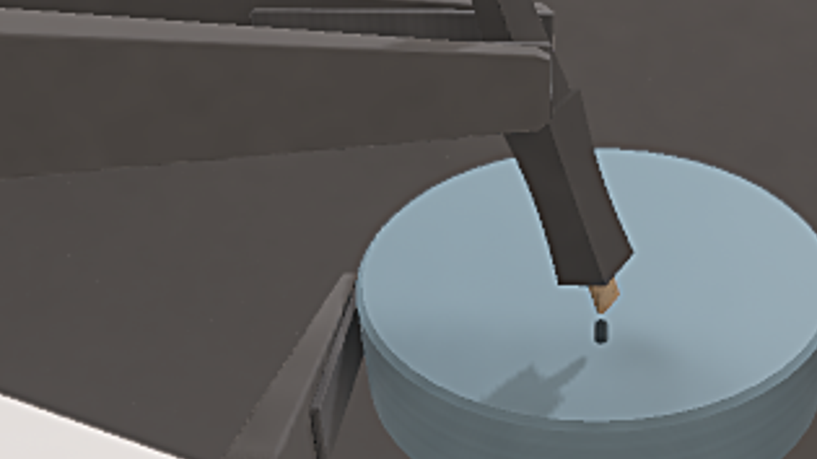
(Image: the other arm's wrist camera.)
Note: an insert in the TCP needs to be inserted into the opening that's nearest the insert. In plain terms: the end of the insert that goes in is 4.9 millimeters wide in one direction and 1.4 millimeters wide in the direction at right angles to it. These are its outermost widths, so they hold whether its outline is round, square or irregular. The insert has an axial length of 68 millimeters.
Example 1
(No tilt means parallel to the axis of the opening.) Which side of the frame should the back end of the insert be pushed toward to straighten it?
Right
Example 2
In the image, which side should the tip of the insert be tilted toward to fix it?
Left
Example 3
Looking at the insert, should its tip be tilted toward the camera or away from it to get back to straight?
away
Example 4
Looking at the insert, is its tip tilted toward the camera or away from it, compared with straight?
toward
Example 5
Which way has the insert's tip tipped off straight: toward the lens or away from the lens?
Toward the lens, by 6°.
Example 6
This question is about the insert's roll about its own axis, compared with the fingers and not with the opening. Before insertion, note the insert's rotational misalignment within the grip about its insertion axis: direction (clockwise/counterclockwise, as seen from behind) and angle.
Clockwise, 28°
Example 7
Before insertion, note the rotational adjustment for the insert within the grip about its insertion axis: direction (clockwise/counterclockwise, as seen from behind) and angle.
Counterclockwise, 28°
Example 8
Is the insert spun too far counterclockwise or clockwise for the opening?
Clockwise
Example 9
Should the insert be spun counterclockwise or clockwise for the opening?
Counterclockwise
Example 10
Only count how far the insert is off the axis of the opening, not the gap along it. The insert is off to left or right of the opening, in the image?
Right
